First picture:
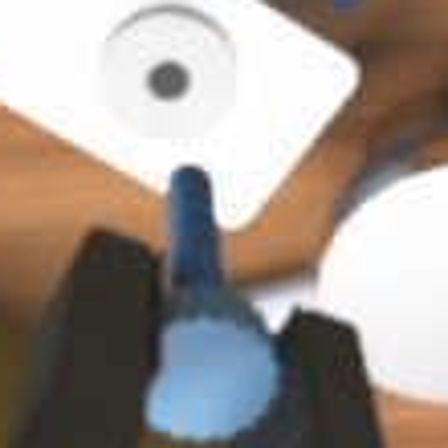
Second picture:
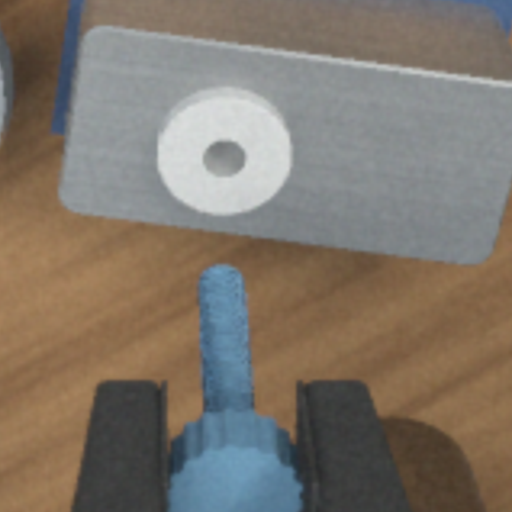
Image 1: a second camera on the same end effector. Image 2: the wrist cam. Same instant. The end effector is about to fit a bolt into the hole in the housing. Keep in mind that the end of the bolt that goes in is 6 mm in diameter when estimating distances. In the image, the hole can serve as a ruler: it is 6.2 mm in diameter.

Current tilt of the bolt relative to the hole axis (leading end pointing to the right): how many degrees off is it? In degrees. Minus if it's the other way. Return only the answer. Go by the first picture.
0

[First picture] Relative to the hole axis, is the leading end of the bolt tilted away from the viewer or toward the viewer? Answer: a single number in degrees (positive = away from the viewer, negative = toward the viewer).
0

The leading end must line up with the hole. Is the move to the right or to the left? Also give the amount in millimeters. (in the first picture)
Left, 1.9 mm

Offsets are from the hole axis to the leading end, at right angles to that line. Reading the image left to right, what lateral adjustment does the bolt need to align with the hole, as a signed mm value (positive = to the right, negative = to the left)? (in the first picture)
-1.9 mm

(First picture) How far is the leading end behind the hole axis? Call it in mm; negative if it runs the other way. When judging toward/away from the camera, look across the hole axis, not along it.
-0.4
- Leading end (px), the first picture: [189, 182]
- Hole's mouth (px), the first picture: [168, 81]
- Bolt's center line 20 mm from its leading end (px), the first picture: [196, 274]
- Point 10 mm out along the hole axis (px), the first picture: [170, 114]
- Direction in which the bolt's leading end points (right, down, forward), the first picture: [-0.04, -0.54, 0.84]
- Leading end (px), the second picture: [221, 283]
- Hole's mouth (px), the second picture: [224, 158]
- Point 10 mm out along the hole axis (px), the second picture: [227, 196]
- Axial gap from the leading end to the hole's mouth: 28.8 mm
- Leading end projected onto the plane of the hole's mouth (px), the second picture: [214, 166]
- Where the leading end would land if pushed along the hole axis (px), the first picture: [182, 77]
